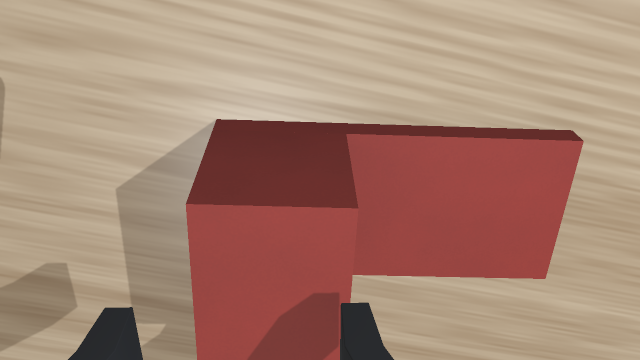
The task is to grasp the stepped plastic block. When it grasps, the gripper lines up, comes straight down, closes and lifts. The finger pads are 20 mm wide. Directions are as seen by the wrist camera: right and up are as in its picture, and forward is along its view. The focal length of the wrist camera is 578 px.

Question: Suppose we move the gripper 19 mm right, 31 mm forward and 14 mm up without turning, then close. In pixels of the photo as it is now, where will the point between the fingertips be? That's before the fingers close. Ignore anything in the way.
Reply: [310, 265]

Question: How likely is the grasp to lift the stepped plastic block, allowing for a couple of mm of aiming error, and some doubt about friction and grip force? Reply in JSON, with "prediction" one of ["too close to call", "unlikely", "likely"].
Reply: {"prediction": "unlikely"}

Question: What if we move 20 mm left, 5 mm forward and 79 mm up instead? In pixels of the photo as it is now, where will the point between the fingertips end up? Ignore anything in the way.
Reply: [169, 43]
